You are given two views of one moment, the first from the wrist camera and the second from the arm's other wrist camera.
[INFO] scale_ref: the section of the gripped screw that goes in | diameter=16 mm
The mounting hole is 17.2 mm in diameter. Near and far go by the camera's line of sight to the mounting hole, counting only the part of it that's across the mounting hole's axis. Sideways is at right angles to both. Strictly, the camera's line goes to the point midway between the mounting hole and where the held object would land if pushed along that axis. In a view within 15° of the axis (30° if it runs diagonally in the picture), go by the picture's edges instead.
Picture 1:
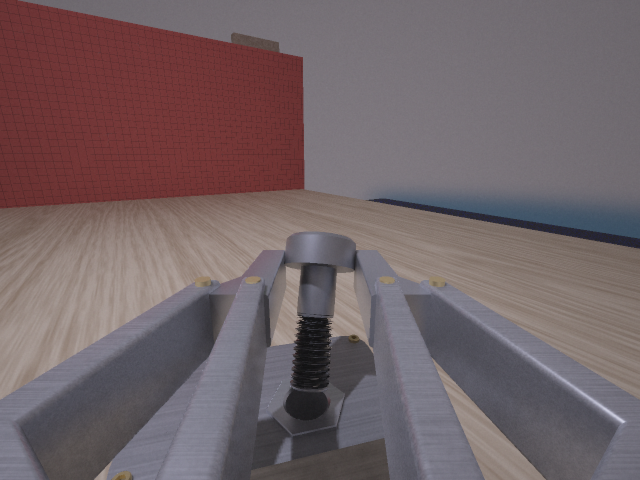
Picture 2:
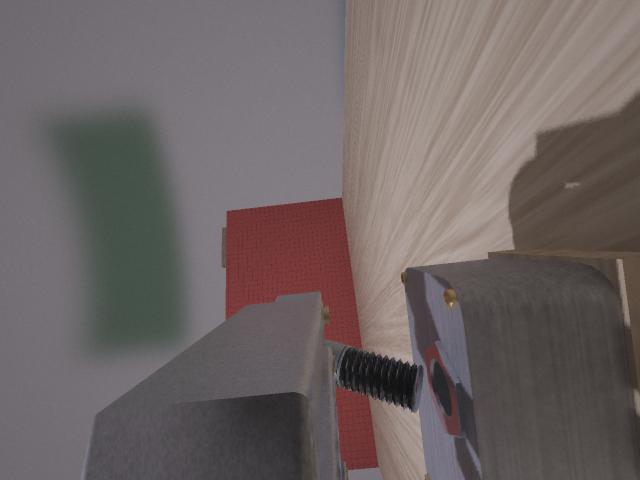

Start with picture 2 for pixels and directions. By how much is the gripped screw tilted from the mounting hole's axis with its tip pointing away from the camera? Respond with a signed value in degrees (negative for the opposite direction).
-19

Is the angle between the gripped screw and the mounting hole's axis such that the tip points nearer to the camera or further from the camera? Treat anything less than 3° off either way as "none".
nearer

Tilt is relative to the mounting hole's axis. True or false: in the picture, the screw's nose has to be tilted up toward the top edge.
True

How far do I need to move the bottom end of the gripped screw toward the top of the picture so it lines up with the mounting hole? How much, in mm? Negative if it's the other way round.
-0.3

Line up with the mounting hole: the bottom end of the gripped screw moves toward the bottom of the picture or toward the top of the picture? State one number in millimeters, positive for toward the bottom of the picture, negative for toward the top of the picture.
0.3

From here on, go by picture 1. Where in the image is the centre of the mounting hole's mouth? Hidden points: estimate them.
(306, 400)

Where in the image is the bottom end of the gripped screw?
(309, 387)

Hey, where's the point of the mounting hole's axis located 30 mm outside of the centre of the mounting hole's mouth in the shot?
(305, 335)

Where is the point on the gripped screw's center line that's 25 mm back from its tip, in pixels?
(314, 321)

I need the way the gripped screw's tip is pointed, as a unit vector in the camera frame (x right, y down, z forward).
[-0.08, 0.97, -0.21]

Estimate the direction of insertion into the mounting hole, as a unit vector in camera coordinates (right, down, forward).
[0.00, 0.96, 0.27]

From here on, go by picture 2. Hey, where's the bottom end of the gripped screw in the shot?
(419, 388)

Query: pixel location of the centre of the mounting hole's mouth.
(440, 388)

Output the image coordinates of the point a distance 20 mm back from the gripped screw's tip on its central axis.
(364, 372)

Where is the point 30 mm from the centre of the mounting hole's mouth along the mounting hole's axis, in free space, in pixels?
(353, 396)

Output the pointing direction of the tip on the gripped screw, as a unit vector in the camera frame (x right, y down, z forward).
[0.88, 0.09, -0.46]

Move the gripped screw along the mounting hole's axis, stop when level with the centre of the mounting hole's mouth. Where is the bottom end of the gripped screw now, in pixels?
(440, 386)

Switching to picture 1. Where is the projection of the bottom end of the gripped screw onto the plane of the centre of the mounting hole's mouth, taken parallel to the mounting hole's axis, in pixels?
(309, 401)

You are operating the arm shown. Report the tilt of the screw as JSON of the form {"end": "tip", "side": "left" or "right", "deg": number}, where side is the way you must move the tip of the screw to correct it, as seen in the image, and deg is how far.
{"end": "tip", "side": "right", "deg": 6}
